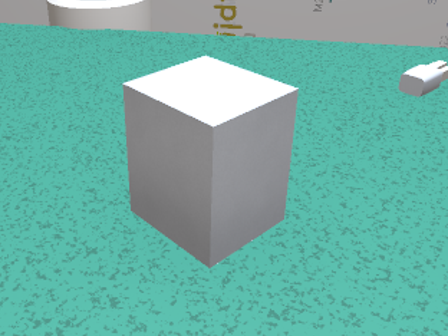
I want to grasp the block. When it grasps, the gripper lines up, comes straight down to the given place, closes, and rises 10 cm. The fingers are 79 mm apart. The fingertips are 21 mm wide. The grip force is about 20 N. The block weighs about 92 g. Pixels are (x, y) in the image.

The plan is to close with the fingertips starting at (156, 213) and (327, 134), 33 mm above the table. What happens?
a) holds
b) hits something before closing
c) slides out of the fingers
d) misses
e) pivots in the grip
a
